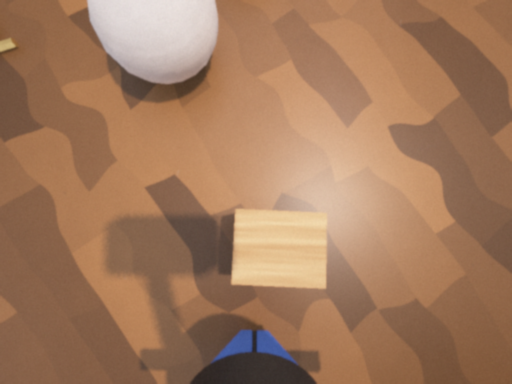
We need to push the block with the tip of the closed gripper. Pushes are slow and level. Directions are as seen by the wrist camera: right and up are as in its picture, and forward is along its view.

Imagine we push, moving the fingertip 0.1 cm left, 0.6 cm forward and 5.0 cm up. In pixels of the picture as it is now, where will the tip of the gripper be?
(252, 257)

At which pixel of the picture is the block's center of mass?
(276, 244)

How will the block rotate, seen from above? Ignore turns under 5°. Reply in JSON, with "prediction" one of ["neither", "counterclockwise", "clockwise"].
{"prediction": "clockwise"}

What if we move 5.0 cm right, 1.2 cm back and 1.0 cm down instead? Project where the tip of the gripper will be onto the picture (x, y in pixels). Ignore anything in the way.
(339, 367)

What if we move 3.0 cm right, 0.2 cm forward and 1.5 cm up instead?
(301, 314)
